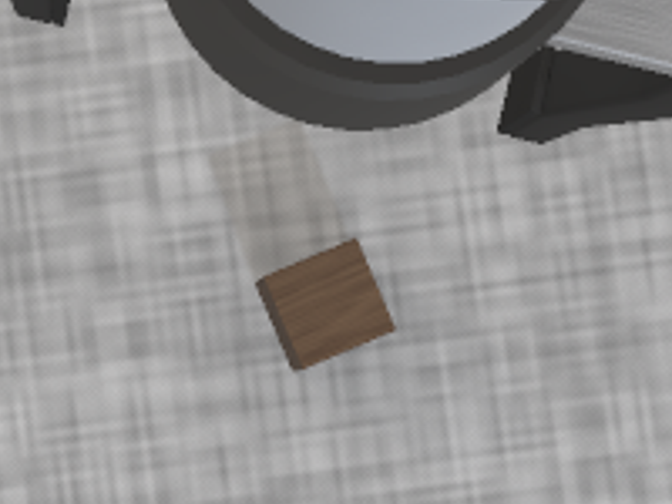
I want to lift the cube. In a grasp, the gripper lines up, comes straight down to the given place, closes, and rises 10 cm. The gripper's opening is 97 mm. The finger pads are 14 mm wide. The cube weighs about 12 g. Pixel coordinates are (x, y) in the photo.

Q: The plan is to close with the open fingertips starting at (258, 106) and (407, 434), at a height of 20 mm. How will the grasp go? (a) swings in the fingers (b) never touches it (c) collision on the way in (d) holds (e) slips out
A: d
